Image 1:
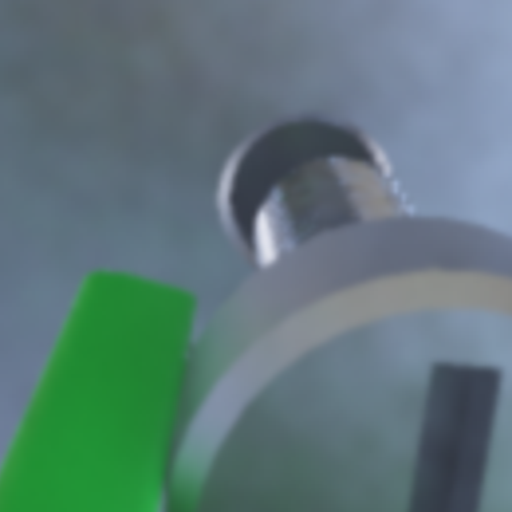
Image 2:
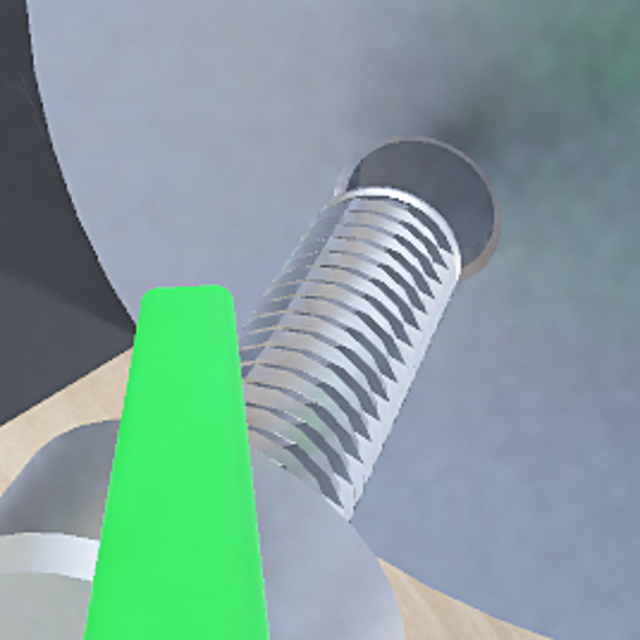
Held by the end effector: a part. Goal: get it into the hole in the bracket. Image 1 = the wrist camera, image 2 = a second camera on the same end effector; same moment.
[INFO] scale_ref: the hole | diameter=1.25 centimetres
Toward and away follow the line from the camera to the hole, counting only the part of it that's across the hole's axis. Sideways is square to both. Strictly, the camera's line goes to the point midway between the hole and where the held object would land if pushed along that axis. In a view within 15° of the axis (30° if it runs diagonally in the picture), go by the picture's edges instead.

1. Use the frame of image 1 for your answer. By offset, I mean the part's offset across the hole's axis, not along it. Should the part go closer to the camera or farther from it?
Closer
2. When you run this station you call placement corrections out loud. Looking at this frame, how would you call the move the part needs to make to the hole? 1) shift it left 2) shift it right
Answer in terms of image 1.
1
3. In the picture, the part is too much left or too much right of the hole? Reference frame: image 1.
Too much right
